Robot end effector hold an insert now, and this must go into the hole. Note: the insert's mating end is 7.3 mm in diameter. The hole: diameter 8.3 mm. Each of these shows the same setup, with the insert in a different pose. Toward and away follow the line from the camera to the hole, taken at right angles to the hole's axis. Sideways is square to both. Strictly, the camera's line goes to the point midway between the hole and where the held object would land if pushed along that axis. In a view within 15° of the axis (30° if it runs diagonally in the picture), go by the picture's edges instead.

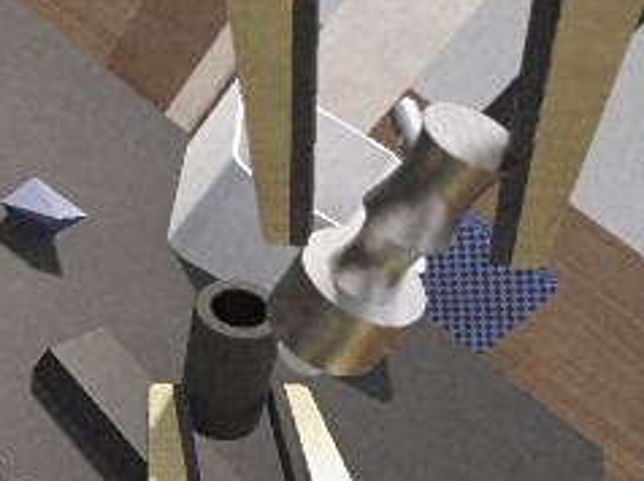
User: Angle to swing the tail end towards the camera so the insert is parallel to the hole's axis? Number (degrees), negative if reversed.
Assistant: 0

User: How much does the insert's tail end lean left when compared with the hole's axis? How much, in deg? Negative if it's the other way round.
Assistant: -16
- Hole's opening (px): [239, 307]

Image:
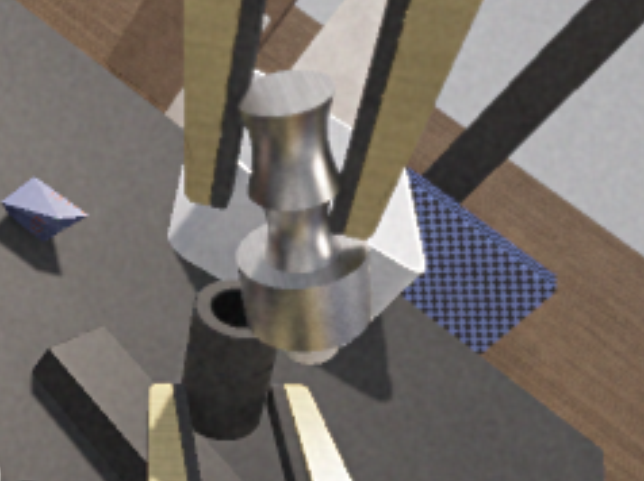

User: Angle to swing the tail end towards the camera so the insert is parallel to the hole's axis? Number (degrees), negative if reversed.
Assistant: +1

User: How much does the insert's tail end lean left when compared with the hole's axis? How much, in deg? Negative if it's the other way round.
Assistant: +15
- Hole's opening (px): [239, 307]

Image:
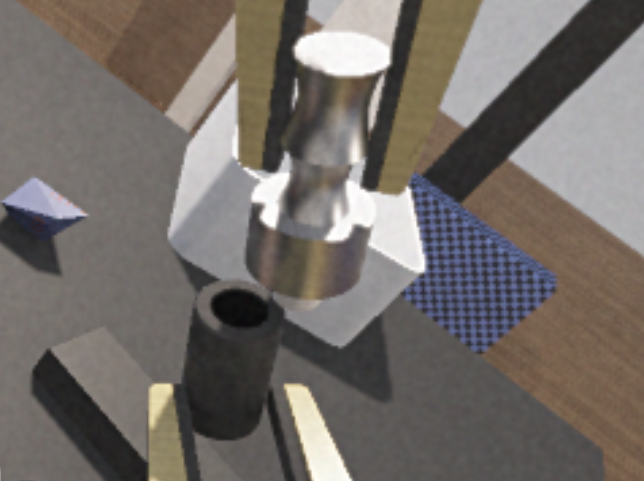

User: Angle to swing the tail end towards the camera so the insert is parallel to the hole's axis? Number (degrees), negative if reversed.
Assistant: 0

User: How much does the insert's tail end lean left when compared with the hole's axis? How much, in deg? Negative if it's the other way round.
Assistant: +3
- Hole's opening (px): [239, 307]

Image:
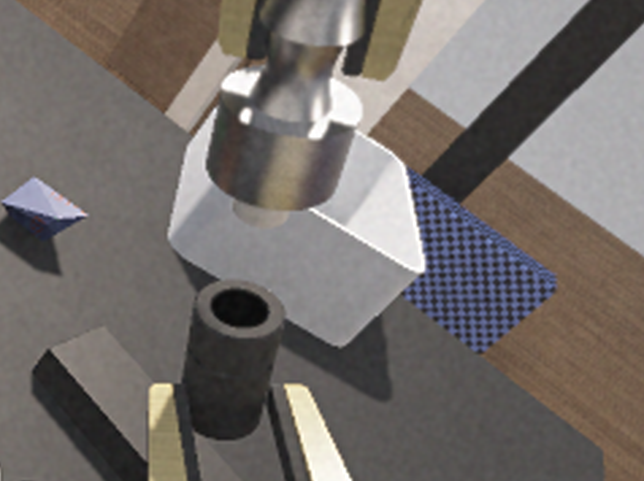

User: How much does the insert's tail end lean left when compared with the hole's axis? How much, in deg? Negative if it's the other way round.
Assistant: -3
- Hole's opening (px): [239, 307]

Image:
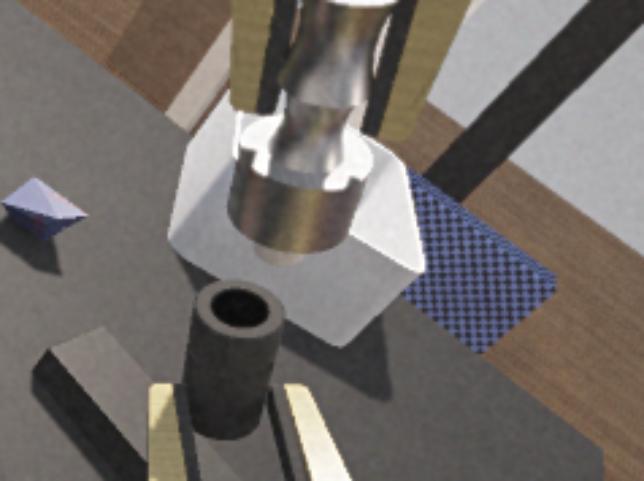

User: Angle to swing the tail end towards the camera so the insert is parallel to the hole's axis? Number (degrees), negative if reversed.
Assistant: -1

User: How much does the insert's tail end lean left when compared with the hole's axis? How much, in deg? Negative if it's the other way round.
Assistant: -2
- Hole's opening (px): [239, 307]

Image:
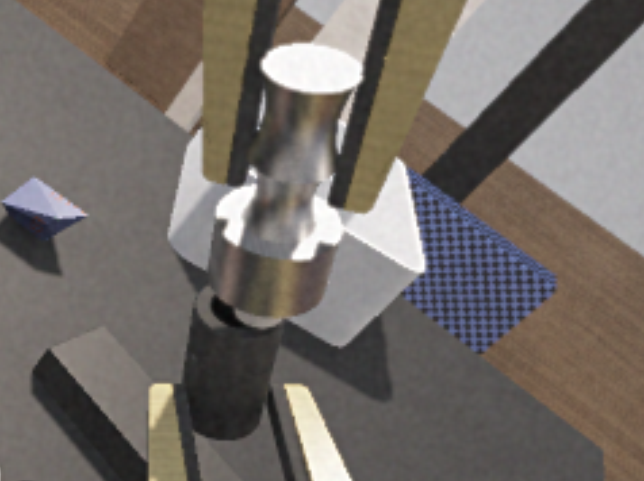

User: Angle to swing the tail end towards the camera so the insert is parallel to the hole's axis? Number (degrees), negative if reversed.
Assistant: 0

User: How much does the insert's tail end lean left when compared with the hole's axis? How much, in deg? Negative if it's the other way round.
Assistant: 0
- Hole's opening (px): [239, 307]

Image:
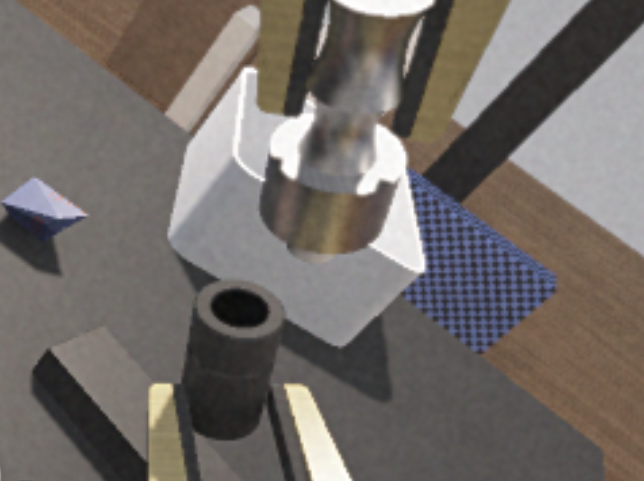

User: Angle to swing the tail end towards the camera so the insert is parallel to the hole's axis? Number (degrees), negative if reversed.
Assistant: -5
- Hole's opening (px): [239, 307]

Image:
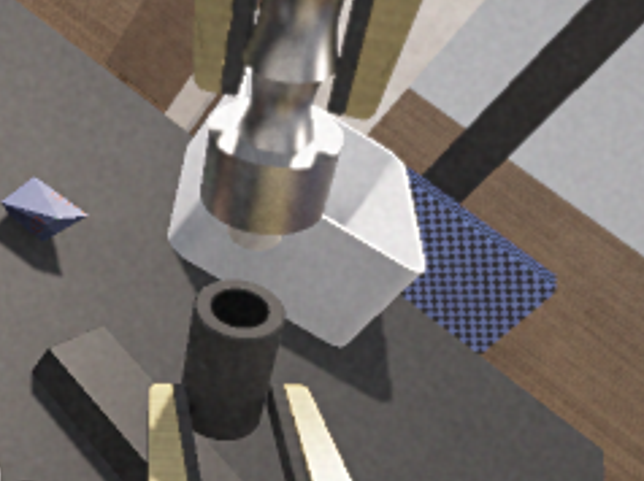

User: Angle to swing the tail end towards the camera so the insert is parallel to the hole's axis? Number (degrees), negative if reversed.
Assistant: 0

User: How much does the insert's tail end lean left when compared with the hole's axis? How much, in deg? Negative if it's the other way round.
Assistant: 0
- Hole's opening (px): [239, 307]
